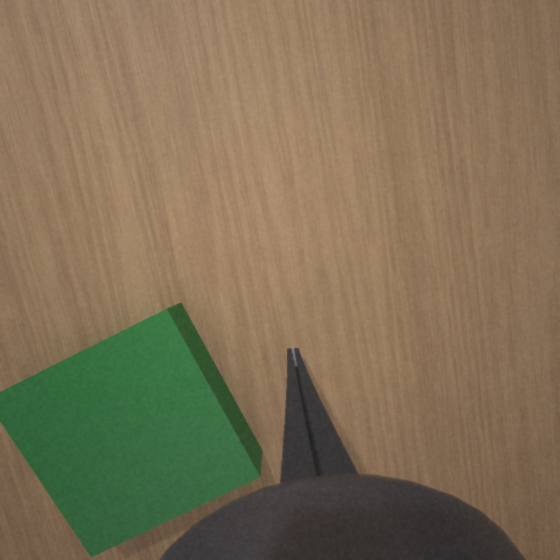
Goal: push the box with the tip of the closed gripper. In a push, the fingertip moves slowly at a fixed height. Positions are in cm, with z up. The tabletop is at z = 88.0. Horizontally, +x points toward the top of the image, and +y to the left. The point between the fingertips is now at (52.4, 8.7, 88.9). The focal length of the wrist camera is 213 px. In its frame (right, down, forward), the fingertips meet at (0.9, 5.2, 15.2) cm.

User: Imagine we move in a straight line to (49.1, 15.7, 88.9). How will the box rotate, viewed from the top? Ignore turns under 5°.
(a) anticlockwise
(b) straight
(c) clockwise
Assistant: b
